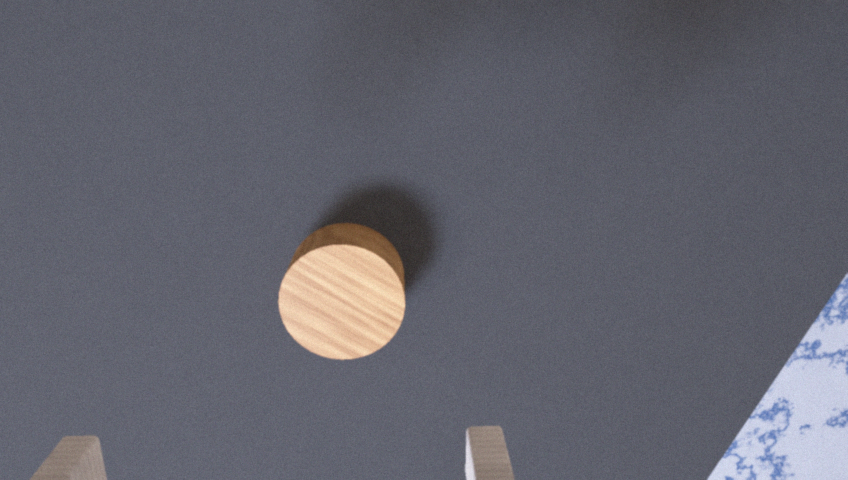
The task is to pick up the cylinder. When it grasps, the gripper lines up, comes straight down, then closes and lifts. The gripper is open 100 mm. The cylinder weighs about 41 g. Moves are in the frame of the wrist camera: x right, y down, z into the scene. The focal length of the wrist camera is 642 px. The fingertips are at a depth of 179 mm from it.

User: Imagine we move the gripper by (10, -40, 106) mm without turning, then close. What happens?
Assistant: It's held firmly, and lifts cleanly.

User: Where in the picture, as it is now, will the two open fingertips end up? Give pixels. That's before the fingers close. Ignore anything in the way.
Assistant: (245, 286) and (472, 282)
